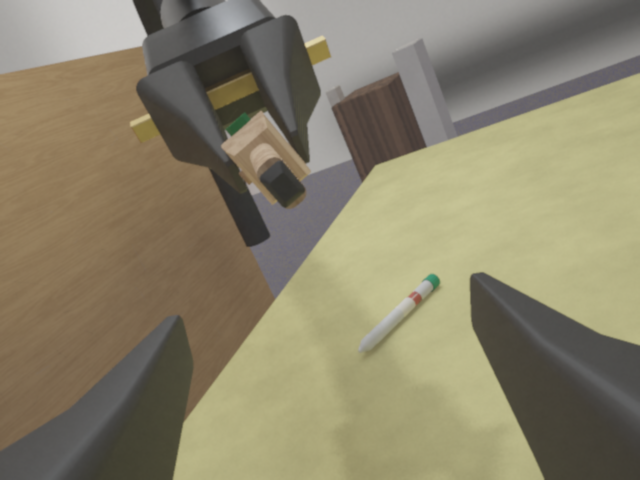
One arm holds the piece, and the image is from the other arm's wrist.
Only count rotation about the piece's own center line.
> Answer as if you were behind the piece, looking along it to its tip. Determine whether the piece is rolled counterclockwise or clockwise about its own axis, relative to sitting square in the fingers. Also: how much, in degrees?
Clockwise, 16.1°
